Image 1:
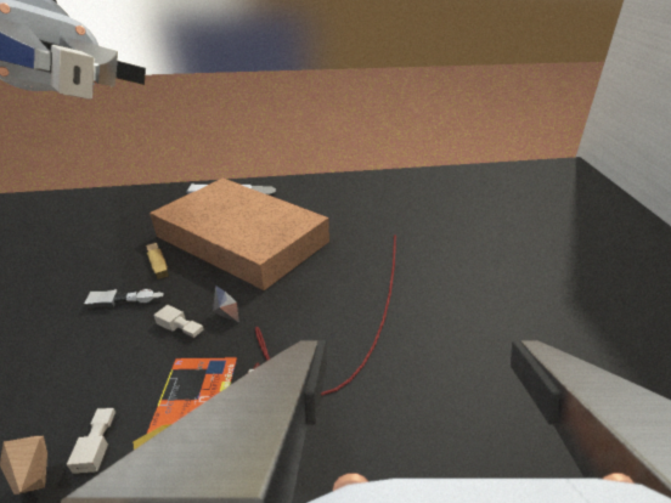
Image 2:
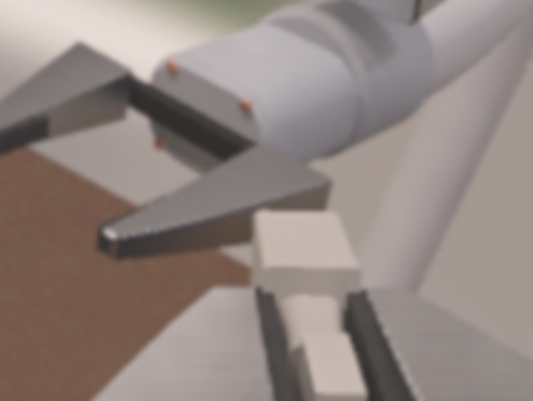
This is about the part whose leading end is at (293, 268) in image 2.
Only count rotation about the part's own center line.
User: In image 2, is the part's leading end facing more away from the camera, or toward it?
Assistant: Away
